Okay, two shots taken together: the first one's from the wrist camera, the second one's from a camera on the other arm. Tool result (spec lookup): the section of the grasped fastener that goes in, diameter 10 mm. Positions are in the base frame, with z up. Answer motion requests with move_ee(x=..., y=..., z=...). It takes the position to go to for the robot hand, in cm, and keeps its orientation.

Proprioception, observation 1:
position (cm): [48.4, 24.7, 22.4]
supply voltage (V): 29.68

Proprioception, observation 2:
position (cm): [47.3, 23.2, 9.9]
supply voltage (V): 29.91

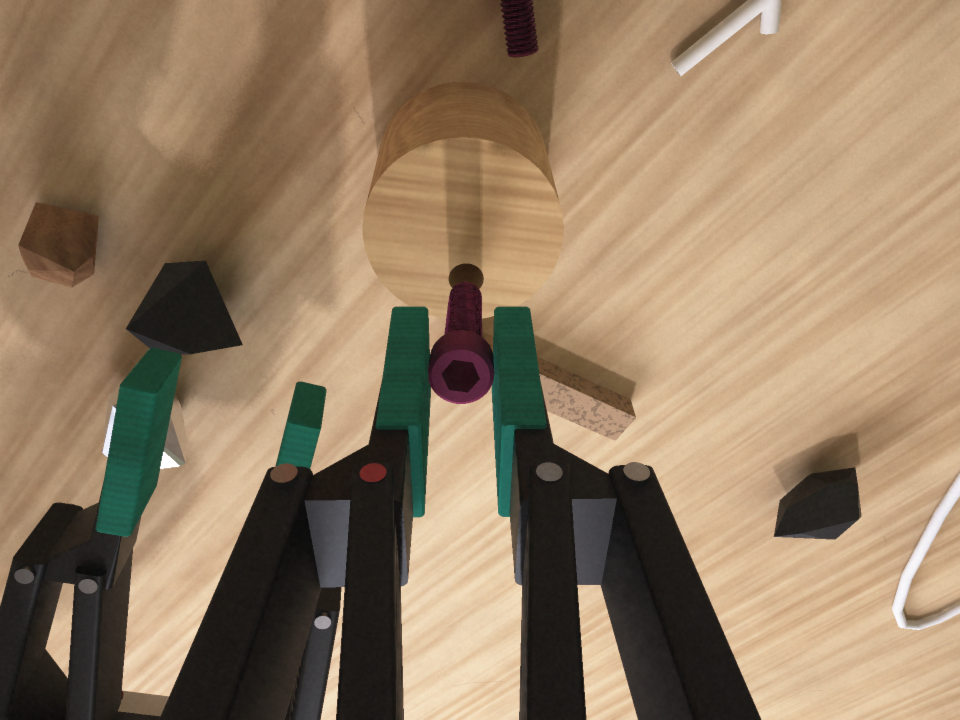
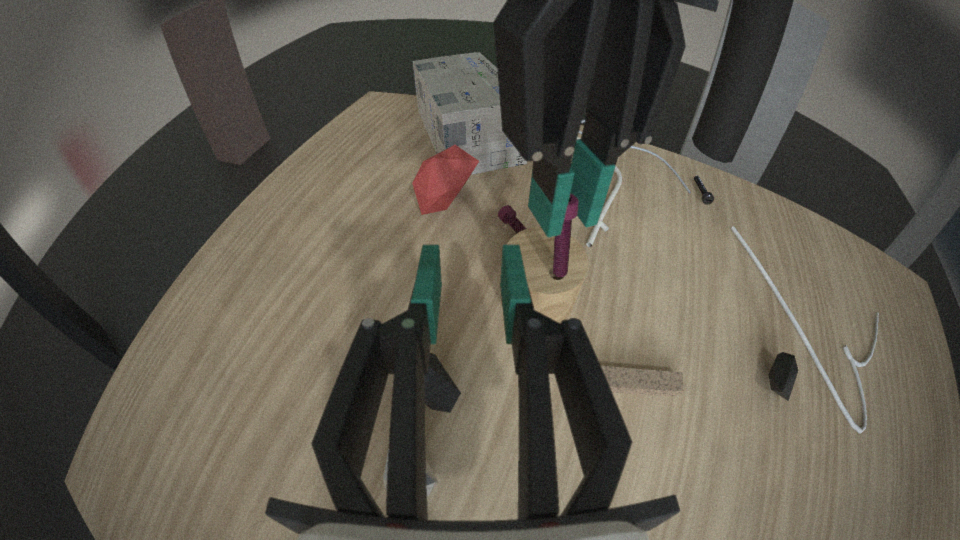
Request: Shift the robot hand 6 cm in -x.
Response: move_ee(x=41.3, y=23.2, z=9.9)
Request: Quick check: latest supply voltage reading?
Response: 29.91 V
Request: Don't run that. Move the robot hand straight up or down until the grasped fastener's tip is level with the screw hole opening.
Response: move_ee(x=47.3, y=23.2, z=9.4)
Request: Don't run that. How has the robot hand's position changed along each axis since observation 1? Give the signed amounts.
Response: [-1.1, -1.5, -12.5]
